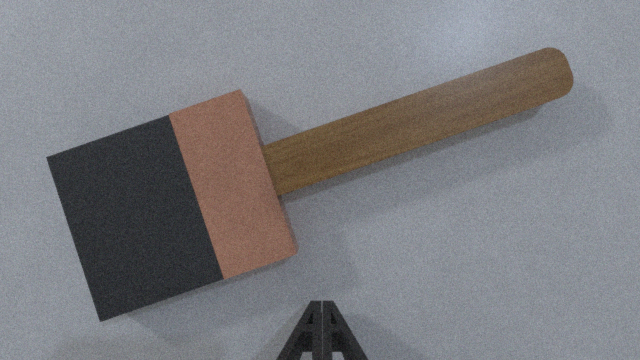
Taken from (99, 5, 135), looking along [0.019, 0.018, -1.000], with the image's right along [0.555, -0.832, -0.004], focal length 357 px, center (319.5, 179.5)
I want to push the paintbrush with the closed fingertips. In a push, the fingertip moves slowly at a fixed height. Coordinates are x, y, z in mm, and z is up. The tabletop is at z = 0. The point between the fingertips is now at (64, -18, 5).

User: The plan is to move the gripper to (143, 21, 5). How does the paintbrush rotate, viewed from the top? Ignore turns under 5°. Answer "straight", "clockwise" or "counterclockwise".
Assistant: counterclockwise

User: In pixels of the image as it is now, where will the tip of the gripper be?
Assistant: (352, 66)

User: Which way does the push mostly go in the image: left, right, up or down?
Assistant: up

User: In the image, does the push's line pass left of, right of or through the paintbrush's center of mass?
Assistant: Right of it
